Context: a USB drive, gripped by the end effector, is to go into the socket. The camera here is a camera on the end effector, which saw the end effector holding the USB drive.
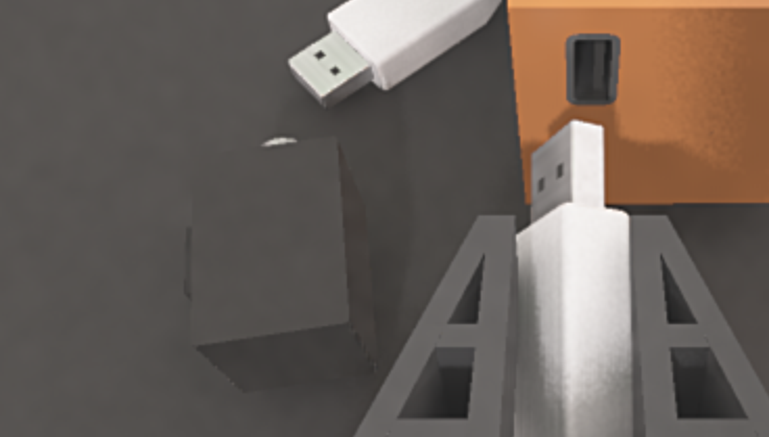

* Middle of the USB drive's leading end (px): (565, 140)
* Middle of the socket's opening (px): (592, 71)
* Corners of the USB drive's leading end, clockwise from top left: (530, 153), (572, 118), (603, 125), (560, 159)
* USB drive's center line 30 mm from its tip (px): (567, 366)
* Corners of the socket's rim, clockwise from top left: (573, 39), (613, 39), (609, 100), (573, 100)
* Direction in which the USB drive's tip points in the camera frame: [-0.01, -0.97, 0.24]
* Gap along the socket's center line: 0.0115 m
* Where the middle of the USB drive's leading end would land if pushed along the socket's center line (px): (566, 69)
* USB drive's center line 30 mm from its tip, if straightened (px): (565, 353)
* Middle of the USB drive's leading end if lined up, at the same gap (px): (593, 141)

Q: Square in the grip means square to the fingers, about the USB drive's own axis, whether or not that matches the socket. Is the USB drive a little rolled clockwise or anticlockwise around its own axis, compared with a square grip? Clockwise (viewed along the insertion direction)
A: Clockwise

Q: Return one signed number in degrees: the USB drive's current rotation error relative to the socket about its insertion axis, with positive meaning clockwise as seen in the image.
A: 28

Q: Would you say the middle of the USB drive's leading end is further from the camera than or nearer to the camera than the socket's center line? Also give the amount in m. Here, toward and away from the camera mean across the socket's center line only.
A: Nearer, 0.0003 m

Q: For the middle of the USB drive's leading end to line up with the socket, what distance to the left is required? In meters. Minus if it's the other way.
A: -0.0036

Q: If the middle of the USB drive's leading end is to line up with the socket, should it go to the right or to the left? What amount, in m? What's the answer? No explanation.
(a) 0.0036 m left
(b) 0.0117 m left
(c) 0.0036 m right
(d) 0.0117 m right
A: c

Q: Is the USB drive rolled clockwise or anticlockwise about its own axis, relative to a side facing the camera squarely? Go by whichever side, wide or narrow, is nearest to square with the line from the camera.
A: Clockwise

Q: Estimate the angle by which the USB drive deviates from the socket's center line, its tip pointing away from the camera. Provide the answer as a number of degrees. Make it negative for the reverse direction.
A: -11

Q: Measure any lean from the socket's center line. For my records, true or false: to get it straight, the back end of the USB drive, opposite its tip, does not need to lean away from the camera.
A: True
